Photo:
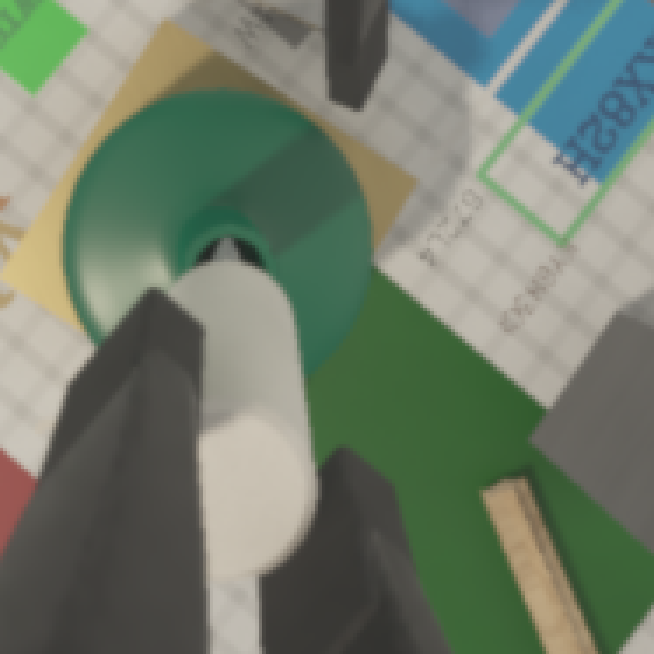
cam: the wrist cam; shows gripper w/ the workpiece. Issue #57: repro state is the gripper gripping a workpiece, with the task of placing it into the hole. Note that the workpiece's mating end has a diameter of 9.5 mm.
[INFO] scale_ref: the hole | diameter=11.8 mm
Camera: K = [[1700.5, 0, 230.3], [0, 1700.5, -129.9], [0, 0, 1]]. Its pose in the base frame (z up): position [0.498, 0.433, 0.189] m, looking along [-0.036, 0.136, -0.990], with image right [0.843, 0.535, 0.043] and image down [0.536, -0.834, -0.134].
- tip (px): (226, 243)
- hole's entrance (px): (230, 274)
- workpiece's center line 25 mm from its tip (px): (226, 283)
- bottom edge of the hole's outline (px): (230, 312)
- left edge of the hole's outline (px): (192, 274)
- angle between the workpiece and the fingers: 0 degrees
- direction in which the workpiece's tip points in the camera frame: [0.00, 0.00, 1.00]
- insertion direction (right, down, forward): [-0.04, 0.13, 0.99]
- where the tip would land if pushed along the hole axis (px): (224, 239)

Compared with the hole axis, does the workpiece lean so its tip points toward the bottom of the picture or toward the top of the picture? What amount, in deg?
8 degrees up

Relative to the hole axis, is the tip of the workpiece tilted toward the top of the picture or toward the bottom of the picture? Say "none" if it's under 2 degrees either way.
up

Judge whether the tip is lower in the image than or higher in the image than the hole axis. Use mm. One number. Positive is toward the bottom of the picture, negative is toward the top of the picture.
-5

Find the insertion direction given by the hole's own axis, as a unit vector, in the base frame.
[0.00, 0.00, -1.00]

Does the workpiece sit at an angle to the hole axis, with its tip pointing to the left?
no

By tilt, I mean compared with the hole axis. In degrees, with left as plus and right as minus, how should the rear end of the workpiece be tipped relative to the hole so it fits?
-2°

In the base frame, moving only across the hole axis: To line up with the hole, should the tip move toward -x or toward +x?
+x

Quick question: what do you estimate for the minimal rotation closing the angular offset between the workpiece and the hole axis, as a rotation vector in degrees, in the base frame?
[-8, -2, 0]

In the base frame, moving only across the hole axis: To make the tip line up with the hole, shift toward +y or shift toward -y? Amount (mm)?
4 mm -y
